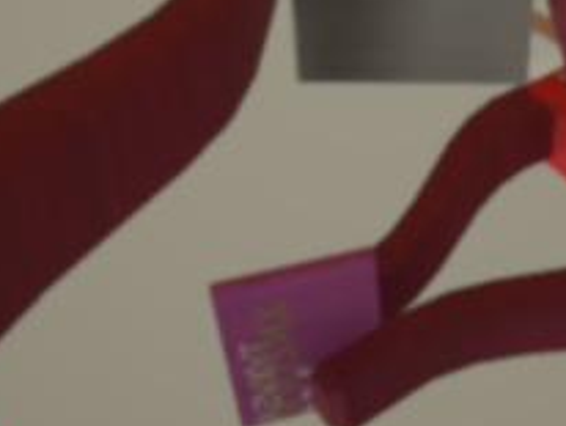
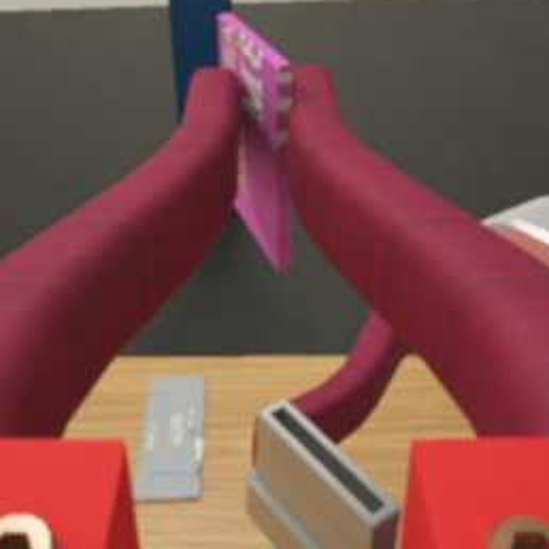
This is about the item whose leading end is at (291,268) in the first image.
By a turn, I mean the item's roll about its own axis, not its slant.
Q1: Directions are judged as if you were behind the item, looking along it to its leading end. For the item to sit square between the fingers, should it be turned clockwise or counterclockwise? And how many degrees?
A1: 20° clockwise
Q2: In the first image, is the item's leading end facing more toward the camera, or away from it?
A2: toward
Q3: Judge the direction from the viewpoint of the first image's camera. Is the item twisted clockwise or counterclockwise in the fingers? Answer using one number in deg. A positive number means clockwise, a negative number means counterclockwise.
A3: 20
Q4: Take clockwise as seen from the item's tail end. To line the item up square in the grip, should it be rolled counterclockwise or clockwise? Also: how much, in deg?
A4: 20° clockwise
